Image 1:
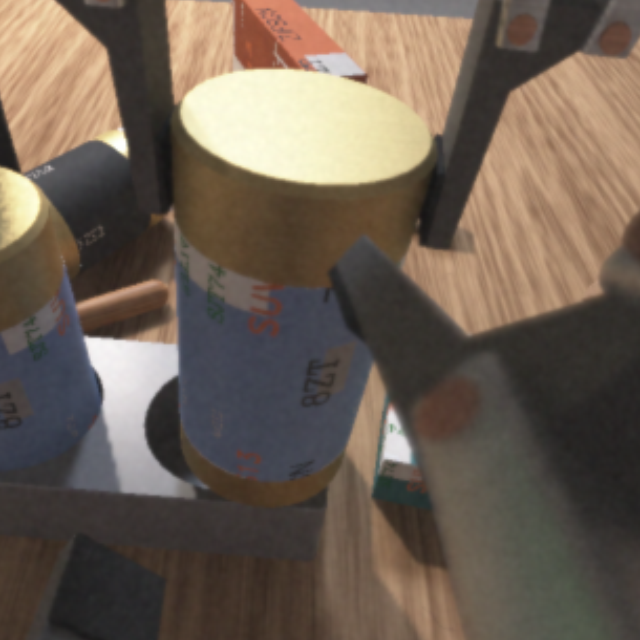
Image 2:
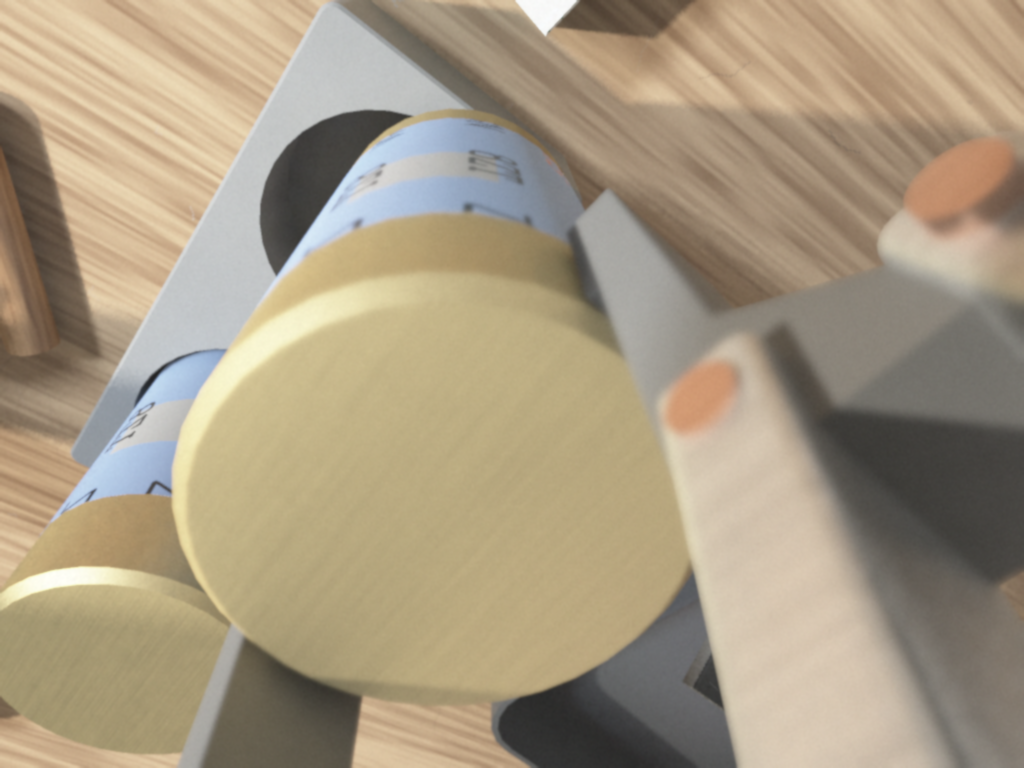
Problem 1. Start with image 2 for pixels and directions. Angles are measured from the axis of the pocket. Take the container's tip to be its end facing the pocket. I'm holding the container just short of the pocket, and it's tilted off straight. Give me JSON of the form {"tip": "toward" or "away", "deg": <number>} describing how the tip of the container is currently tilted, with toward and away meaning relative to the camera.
{"tip": "away", "deg": 3.2}
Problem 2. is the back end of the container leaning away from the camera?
no
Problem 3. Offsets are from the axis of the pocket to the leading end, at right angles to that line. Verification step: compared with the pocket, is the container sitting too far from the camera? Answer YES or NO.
NO
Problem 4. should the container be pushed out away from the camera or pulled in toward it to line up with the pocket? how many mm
pushed out away from the camera, 8.1 mm
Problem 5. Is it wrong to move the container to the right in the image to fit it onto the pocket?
Yes
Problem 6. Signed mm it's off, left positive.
-17.9 mm
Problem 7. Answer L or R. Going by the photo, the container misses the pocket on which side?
R
